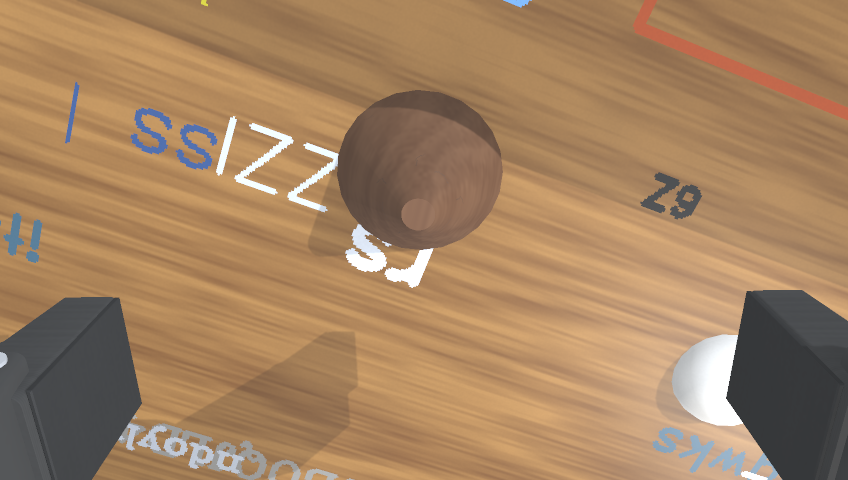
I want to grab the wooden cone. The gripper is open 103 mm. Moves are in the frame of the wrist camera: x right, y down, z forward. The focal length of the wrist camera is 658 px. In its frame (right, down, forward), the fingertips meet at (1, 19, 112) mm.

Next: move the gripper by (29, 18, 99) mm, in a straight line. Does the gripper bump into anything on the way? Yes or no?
No
